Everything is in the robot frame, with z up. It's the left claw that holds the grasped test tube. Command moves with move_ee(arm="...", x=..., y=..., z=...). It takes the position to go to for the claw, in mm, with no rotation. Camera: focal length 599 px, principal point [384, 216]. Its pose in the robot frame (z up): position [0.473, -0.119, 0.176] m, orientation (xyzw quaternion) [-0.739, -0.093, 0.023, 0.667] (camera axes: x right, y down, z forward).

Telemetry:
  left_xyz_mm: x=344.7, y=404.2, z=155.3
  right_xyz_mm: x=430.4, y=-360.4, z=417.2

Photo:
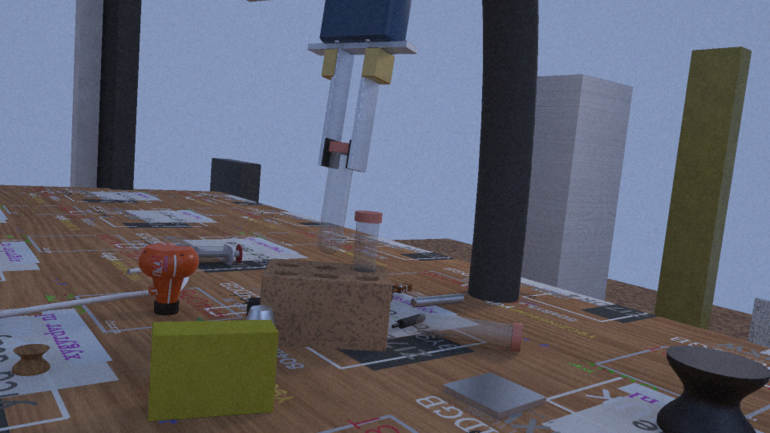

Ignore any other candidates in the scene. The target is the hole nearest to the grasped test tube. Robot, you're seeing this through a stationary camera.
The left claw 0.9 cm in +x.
move_ee(arm="left", x=353.7, y=404.2, z=155.3)
